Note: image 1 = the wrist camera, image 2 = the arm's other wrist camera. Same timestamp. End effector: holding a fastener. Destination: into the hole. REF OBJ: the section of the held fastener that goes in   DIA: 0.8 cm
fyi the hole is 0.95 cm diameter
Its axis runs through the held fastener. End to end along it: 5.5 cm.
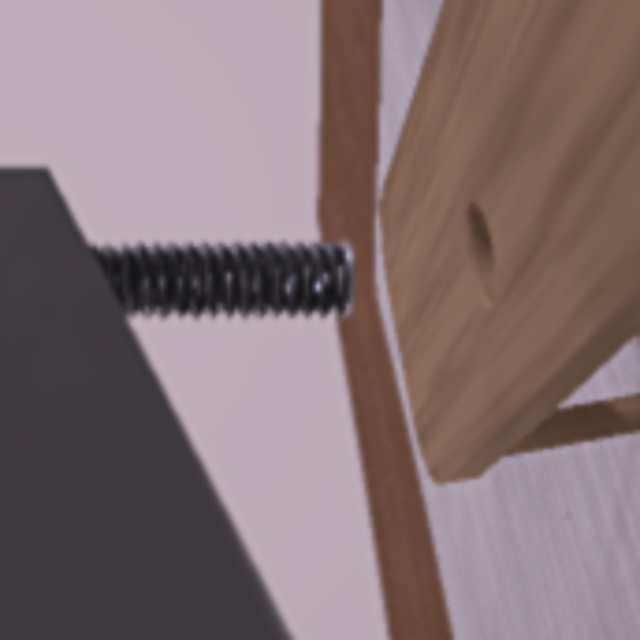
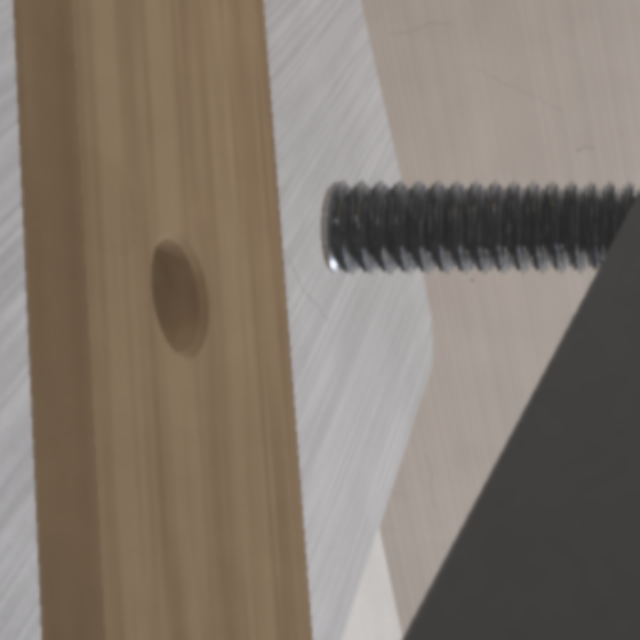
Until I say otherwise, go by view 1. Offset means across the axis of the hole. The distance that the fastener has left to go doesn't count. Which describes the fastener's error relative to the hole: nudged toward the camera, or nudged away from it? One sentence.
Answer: It's nudged away from the camera.
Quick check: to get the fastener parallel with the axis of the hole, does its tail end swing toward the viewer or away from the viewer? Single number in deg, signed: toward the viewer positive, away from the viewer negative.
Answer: -6
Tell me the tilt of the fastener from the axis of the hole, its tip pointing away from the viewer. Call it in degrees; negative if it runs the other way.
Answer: +6
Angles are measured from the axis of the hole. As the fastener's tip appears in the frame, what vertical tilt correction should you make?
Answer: Tip tilted up
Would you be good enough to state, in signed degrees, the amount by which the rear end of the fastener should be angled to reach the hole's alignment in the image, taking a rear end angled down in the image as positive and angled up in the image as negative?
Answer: +8°
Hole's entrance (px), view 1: (480, 255)
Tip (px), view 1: (347, 280)
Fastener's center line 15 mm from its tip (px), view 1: (200, 280)
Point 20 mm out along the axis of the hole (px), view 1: (283, 286)
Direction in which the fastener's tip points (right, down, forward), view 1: [1.00, 0.00, 0.00]
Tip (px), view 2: (332, 227)
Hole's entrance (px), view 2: (181, 294)
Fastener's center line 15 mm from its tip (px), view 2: (512, 227)
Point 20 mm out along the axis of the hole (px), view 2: (414, 257)
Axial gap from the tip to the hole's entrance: 13.0 mm
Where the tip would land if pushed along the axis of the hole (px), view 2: (182, 251)
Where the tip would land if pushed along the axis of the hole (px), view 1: (472, 260)
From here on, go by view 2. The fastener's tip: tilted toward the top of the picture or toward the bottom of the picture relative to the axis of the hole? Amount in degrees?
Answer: 9° up
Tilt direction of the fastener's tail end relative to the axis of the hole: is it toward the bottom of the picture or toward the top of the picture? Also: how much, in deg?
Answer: 9° down
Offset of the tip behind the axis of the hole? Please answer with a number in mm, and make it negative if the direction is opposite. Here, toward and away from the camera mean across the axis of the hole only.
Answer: +1.6
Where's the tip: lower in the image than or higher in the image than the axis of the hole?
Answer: Higher
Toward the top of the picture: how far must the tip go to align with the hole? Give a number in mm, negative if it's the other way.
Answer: -3.5
